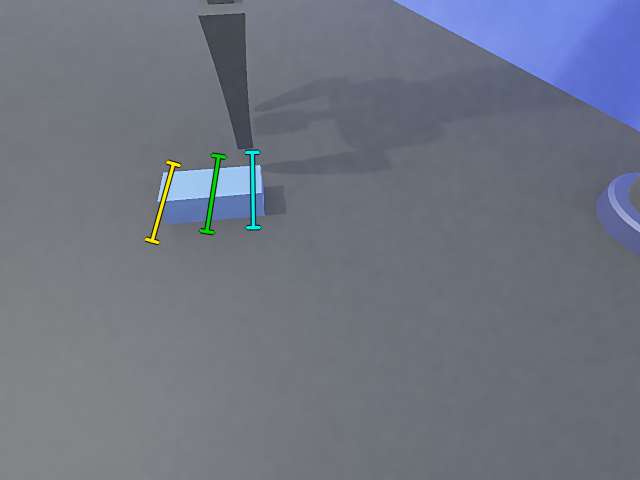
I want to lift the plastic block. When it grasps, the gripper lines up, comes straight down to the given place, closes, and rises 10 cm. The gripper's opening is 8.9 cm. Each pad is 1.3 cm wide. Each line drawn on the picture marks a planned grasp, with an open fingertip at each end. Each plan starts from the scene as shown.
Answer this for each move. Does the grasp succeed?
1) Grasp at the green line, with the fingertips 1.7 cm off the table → Yes.
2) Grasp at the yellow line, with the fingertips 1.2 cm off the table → Yes.
